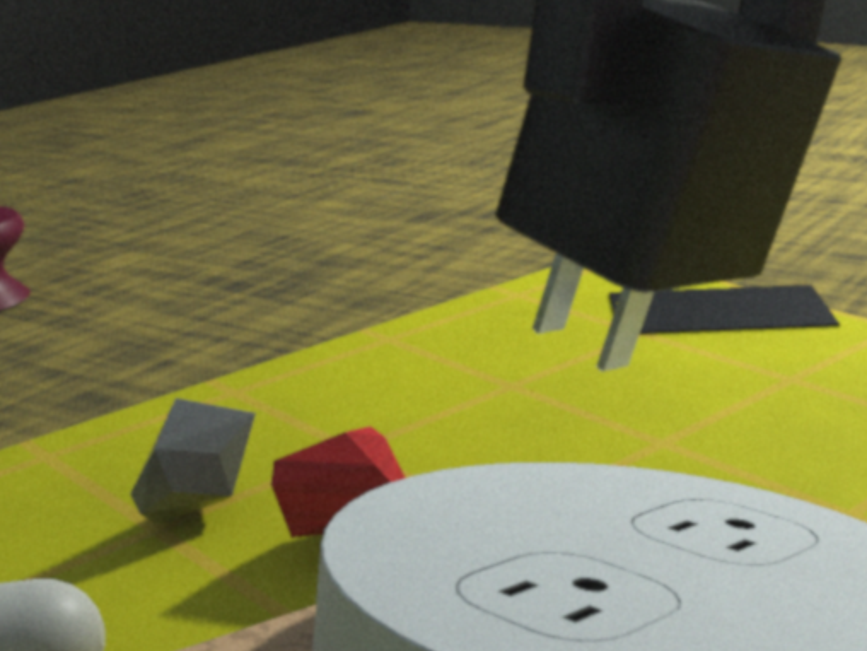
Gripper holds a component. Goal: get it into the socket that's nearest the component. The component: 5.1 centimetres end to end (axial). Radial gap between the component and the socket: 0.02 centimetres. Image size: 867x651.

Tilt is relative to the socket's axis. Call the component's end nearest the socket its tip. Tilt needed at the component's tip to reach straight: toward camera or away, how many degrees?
Toward, 9°
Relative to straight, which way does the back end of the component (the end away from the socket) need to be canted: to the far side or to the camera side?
Far side
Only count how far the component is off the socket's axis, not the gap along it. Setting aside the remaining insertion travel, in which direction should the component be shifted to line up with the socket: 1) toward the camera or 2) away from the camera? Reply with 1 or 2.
2
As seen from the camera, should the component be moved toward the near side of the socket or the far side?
far
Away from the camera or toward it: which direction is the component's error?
Toward the camera.
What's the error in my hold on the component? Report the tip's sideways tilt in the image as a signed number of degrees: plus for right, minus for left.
-11°
